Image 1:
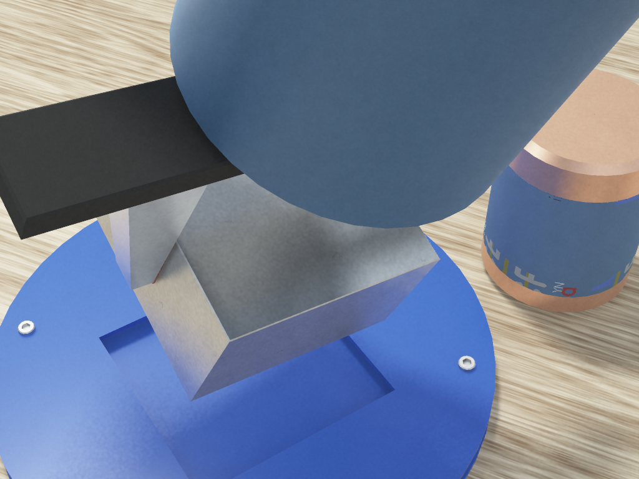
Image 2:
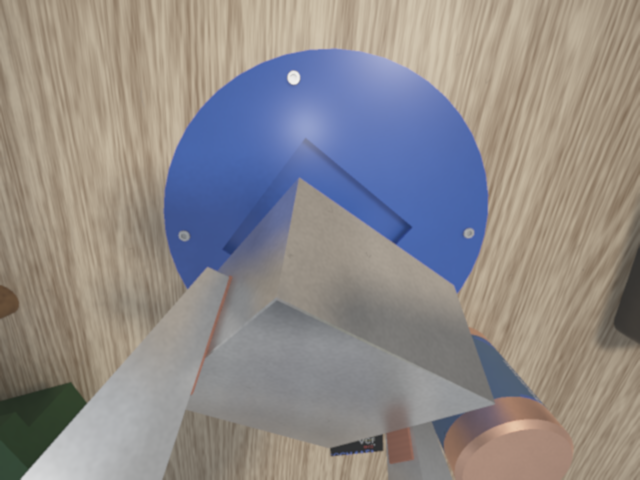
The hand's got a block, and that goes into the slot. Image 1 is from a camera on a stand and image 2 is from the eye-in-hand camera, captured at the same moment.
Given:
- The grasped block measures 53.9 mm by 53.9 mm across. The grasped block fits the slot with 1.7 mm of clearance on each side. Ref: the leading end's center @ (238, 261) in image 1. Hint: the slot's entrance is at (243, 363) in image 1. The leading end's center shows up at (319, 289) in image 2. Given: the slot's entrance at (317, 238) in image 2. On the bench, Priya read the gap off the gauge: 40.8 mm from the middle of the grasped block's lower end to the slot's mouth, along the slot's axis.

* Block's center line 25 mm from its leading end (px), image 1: (270, 206)
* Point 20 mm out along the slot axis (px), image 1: (240, 314)
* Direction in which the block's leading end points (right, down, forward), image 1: [-0.34, 0.50, 0.80]
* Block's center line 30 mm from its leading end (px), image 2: (313, 396)
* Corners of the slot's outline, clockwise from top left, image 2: (305, 137), (412, 227), (327, 318), (222, 249)
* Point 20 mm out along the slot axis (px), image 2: (319, 257)
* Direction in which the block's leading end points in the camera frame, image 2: [0.05, -0.68, 0.73]
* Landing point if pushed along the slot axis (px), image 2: (315, 240)
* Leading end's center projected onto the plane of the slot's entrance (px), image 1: (246, 366)
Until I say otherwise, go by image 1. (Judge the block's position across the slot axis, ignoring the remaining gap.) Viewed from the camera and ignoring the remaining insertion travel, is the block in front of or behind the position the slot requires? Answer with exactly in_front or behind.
in_front
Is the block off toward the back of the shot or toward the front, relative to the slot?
Toward the front
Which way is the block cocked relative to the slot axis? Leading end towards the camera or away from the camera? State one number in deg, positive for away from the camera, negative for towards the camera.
15
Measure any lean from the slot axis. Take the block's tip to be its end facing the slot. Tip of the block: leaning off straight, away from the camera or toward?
Away
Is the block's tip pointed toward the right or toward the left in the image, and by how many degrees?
Toward the left, 18°
